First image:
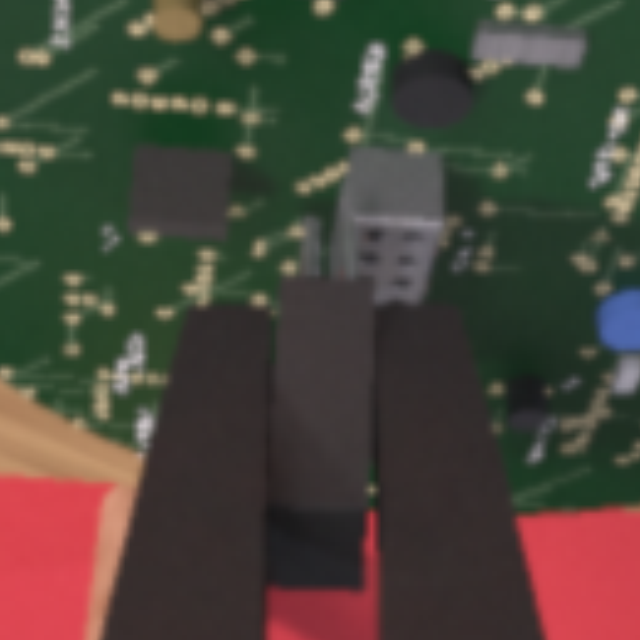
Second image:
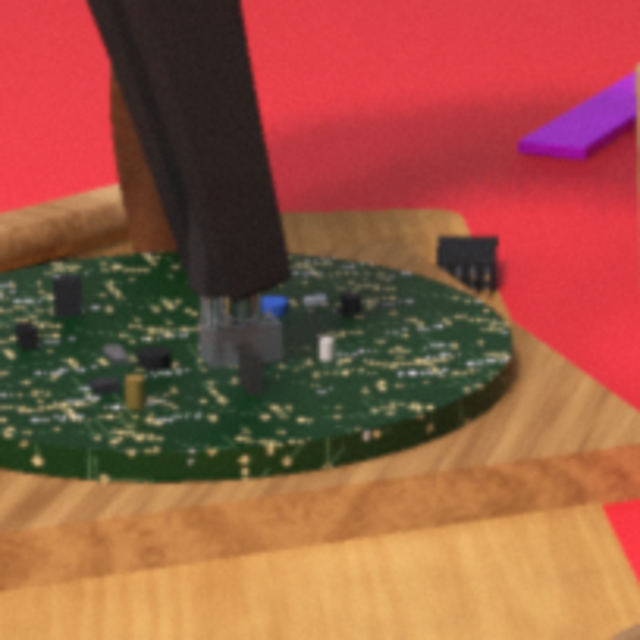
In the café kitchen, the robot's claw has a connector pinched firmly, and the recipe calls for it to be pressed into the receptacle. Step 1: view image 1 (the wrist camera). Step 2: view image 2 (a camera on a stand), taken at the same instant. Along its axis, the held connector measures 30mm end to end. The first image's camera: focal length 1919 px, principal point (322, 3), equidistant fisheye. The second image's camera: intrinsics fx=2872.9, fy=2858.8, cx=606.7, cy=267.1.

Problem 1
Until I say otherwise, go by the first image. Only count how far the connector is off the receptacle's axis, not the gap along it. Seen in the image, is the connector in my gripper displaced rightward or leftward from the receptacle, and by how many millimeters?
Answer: Leftward, 5.0 mm
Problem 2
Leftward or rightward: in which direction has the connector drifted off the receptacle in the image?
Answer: Leftward
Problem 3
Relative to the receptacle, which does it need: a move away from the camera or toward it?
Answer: away
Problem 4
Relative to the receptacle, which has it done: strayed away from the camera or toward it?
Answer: toward
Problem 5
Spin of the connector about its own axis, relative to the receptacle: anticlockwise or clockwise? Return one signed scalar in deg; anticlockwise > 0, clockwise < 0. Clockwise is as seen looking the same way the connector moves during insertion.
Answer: 7
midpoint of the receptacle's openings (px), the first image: (386, 271)
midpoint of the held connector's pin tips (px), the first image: (330, 257)
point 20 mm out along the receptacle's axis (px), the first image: (390, 461)
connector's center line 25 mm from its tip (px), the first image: (319, 503)
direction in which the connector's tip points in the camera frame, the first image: [0.04, -0.72, 0.69]
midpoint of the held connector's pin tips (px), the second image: (231, 322)
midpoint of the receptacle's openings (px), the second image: (240, 319)
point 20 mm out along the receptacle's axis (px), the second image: (239, 226)
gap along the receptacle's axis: 1.5 mm
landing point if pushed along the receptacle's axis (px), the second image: (231, 329)
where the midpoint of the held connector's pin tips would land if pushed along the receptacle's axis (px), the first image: (330, 244)
